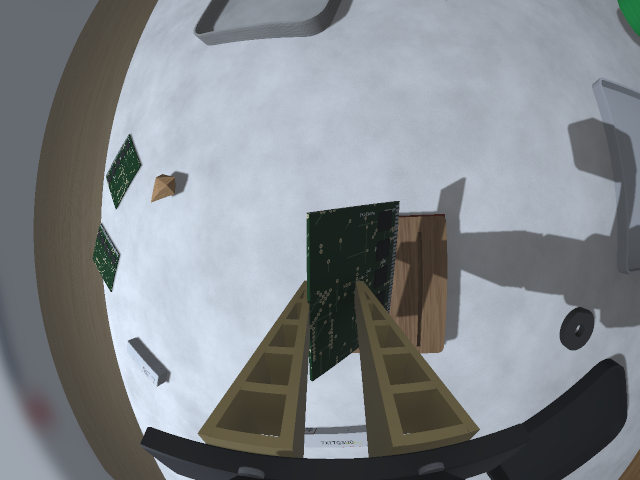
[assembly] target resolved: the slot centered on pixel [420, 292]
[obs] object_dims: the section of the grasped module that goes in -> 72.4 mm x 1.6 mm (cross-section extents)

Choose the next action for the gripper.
Swing the grasped module's rear end 27° right and 9° up in the image, pivoting on its leading end. Turn it 10° counterclockwise, as seen from its rear end. Move the grasped module 17 mm right and 17 mm down in the image. Then slide it straight in.
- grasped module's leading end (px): (393, 267)
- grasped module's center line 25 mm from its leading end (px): (368, 281)
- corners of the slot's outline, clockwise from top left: (417, 233), (421, 233), (420, 345), (416, 345)
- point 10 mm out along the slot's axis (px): (421, 296)
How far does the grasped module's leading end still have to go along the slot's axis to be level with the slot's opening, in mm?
Hard to tell when looking along the axis: probably 2 to 19 mm. A look from the side would settle it.
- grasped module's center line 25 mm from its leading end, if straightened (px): (392, 275)
